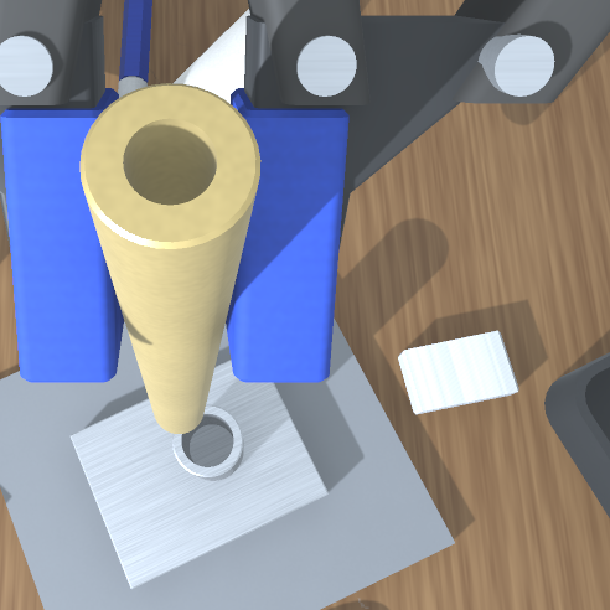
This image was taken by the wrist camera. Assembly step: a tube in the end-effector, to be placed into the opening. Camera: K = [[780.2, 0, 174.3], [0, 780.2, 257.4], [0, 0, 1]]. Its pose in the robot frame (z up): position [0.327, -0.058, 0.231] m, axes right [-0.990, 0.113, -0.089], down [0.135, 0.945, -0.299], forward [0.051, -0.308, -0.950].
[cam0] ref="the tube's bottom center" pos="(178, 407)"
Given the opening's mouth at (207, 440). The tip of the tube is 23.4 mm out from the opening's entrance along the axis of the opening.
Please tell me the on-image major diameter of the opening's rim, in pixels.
54 px
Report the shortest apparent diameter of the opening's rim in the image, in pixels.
52 px
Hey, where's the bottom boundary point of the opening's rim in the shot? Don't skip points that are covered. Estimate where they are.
(207, 467)
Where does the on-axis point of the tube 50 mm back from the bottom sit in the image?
(177, 368)
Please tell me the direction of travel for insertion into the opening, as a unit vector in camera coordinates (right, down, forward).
[0.09, 0.30, 0.95]
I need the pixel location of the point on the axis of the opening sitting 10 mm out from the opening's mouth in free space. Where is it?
(205, 436)
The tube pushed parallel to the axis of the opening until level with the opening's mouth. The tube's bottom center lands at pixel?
(187, 419)
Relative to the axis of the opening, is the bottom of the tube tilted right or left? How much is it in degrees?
left, 5°
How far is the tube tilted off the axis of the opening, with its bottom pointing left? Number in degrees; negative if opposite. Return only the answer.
5
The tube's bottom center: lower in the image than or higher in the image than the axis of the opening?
higher
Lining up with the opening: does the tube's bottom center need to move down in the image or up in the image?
down
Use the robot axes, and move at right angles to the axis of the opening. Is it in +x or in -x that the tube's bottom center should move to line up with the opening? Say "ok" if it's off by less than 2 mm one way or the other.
-x
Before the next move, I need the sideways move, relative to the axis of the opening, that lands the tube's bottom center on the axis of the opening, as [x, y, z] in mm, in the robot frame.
[-4.2, 5.4, 0.0]
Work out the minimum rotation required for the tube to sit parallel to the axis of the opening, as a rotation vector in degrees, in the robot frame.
[0, 5, 0]
